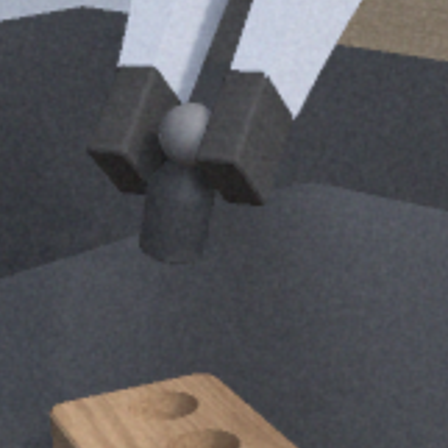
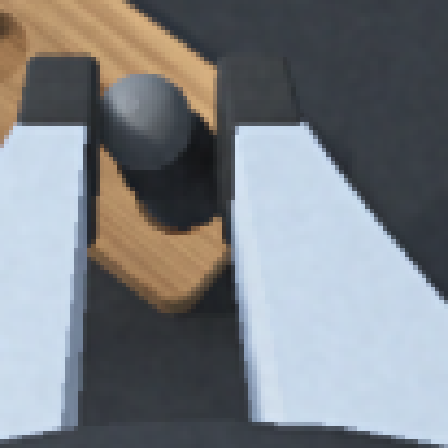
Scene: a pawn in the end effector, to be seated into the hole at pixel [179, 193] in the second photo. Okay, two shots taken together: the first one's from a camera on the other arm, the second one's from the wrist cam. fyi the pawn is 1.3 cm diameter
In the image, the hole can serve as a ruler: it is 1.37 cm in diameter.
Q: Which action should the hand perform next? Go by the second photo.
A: Swing the pawn's rear end 15 degrees right, pivoting on its leading end. Move the pawn 1.2 mm left and 8.0 mm farther from the camera. Then push it straight in.
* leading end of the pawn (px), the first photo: x=171, y=249
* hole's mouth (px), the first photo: x=163, y=405
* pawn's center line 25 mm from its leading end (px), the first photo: x=191, y=129
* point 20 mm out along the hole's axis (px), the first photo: x=155, y=309
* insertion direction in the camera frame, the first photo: [0.05, 0.98, 0.20]
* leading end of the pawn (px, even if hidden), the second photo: x=188, y=184
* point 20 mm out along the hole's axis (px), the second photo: x=183, y=151
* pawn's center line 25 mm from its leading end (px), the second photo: x=142, y=118
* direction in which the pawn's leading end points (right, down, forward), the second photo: [0.25, 0.42, 0.87]
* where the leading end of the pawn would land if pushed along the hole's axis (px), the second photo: x=181, y=243
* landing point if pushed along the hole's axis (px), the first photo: x=182, y=389
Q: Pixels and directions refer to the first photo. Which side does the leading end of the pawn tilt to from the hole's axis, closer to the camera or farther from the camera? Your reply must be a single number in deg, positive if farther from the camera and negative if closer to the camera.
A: 8
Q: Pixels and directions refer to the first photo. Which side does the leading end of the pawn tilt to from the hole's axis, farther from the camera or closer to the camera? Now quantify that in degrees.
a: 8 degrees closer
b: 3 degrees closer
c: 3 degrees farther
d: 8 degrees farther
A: d
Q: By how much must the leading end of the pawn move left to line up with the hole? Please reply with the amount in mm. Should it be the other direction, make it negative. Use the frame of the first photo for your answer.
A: 4.0
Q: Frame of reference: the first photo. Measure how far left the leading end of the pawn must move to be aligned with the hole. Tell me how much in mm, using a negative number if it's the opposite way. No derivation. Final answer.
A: 4.0
